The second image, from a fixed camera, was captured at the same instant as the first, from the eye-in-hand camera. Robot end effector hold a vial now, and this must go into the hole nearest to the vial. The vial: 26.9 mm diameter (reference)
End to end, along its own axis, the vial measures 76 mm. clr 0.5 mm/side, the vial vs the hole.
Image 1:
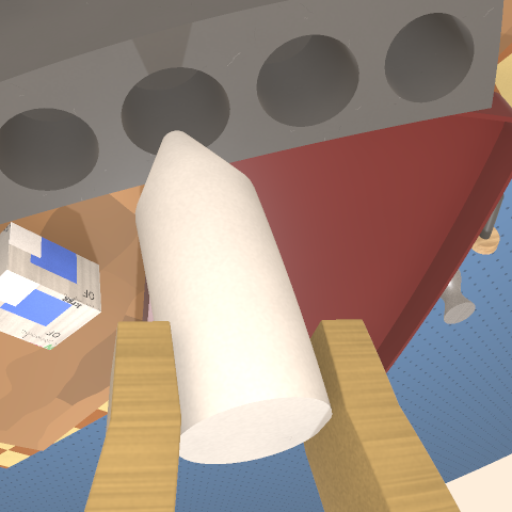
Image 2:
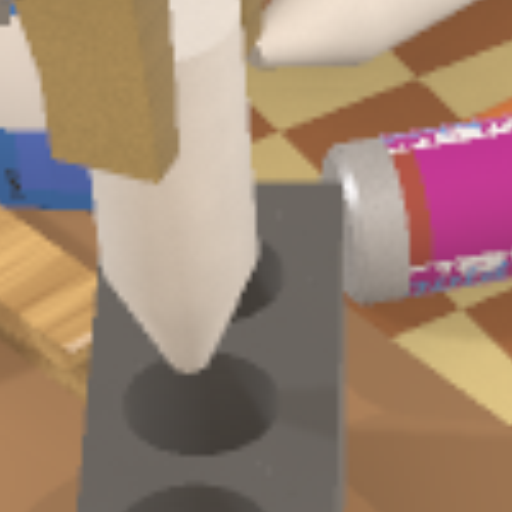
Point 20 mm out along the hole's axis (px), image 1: (188, 164)
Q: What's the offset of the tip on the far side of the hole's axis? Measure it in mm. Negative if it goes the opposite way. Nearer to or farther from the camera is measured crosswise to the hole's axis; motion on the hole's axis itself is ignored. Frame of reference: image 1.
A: 1.9
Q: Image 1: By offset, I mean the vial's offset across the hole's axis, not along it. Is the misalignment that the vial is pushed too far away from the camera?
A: Yes
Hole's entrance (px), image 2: (201, 403)
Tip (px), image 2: (189, 359)
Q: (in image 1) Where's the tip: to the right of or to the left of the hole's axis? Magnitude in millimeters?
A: Left, 1.8 mm
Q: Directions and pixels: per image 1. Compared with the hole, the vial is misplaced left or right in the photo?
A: Left
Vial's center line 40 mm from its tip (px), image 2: (172, 182)
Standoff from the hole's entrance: 8.4 mm
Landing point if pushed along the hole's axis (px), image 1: (170, 122)
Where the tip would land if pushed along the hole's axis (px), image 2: (191, 396)
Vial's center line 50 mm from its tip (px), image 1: (224, 308)
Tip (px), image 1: (175, 141)
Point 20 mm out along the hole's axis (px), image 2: (196, 314)
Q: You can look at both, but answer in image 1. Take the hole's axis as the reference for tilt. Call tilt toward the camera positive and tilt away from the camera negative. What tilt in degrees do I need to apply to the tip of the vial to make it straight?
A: -2°
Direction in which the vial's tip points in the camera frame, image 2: [0.04, 0.64, 0.77]
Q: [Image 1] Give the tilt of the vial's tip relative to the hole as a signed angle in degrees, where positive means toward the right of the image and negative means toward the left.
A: -3°
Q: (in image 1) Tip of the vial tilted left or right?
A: Left
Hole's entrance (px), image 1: (176, 114)
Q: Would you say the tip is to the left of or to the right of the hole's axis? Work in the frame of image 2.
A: Left
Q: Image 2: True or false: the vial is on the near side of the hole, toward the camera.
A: False
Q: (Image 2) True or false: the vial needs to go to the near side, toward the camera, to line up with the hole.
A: True
